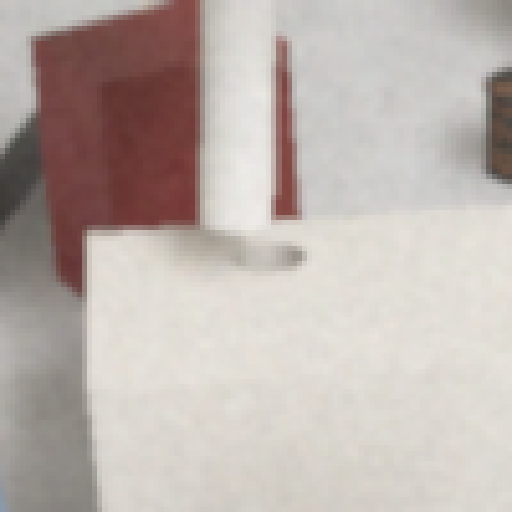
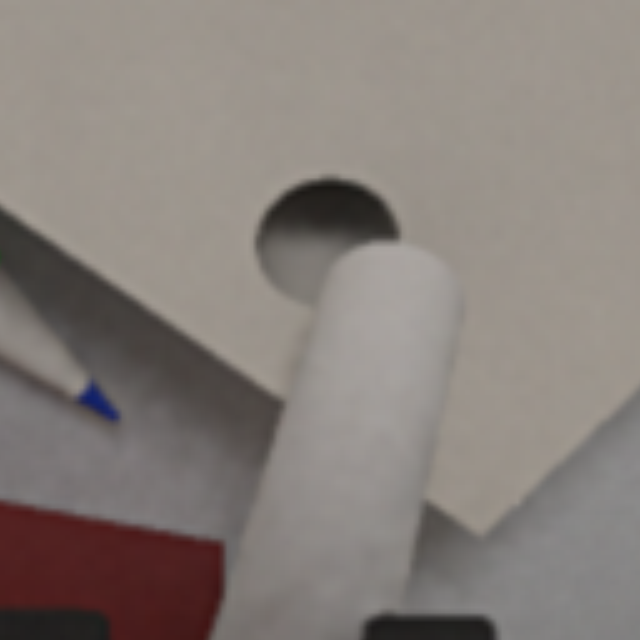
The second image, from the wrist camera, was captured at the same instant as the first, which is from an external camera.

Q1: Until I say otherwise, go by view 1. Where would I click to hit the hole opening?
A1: (269, 257)

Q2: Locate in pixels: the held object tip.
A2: (236, 223)

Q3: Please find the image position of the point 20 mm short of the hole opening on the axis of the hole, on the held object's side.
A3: (260, 134)

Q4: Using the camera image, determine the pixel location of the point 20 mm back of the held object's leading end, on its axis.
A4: (238, 90)

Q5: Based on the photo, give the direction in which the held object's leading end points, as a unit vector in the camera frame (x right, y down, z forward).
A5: [-0.05, 0.89, 0.45]

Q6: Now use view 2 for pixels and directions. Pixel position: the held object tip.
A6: (393, 304)

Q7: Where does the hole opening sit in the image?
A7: (328, 244)

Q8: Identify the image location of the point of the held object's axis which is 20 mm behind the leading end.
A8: (349, 465)

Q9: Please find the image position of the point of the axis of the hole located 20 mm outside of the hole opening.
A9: (335, 376)

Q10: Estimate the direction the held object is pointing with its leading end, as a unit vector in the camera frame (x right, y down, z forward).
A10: [0.21, -0.64, 0.74]

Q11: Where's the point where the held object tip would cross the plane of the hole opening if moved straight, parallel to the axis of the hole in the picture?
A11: (388, 262)

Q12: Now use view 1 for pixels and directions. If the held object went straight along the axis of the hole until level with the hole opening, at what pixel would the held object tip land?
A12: (239, 264)

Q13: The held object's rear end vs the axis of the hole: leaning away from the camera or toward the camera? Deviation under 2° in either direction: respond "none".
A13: away

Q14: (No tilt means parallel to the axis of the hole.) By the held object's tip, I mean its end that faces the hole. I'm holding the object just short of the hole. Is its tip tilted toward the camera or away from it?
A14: Toward the camera.

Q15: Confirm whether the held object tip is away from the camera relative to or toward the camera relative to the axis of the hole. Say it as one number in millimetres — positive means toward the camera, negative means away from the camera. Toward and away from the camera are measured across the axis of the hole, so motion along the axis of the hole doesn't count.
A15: +1.7

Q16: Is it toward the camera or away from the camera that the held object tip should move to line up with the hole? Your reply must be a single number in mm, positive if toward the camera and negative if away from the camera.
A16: -1.7

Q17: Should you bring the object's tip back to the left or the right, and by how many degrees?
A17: The right, 5.6°

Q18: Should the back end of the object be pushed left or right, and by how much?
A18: Left, 5.6°

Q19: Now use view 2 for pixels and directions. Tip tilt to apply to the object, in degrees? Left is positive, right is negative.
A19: +11.7°
